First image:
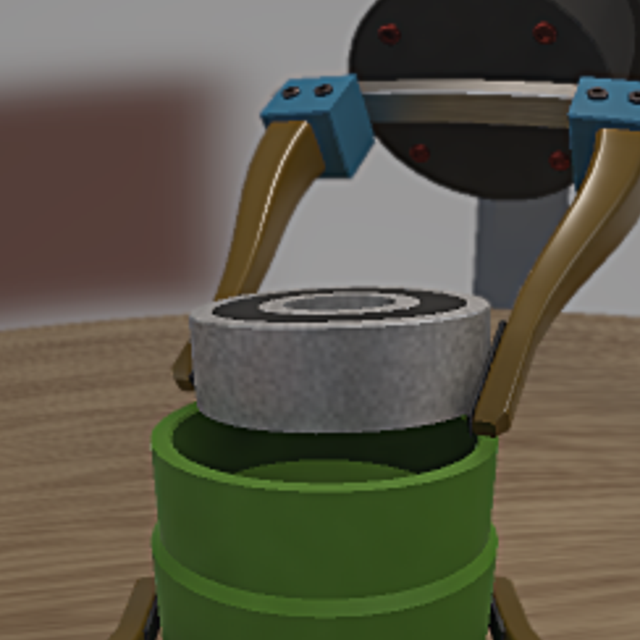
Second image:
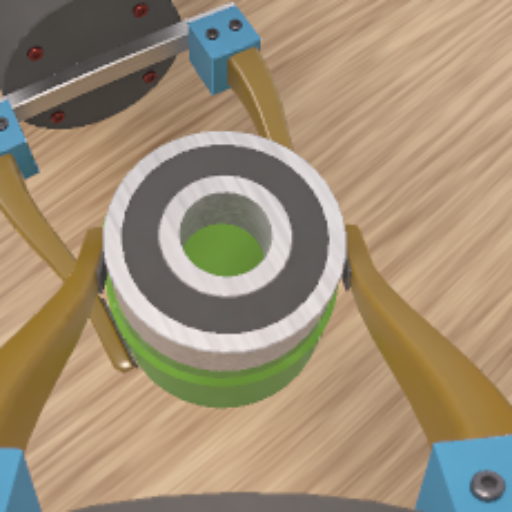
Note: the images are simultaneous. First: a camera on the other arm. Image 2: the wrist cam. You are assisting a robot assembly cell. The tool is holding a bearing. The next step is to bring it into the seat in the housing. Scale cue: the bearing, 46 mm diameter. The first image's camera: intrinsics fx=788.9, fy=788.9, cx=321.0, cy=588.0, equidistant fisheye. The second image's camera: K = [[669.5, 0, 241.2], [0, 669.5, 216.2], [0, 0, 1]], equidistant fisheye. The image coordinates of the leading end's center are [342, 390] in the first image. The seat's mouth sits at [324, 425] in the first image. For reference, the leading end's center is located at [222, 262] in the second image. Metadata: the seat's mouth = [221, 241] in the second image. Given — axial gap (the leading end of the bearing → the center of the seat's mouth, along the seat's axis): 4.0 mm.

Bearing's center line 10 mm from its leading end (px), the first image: [340, 328]
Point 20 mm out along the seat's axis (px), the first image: [324, 296]
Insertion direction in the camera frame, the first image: [0.00, 0.87, 0.49]
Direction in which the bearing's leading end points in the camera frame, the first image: [0.04, 0.88, 0.47]
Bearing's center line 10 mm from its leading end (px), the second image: [224, 242]
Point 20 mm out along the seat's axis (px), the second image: [221, 198]
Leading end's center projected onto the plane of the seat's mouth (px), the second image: [222, 269]
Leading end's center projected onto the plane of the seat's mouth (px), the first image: [342, 415]

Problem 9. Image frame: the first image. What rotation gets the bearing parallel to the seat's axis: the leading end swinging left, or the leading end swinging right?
Left

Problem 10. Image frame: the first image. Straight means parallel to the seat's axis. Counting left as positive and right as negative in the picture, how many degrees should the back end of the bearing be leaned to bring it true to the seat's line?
-3°

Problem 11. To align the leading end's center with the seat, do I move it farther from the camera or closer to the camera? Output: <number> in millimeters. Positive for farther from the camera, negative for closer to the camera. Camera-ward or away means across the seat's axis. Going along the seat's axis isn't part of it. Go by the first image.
-5.7

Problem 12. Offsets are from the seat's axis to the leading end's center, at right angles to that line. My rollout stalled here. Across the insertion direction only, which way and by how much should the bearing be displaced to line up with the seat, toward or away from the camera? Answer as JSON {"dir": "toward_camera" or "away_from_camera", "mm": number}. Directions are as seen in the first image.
{"dir": "toward_camera", "mm": 5.7}

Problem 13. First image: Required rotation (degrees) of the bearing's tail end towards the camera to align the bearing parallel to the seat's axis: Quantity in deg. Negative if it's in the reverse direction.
1
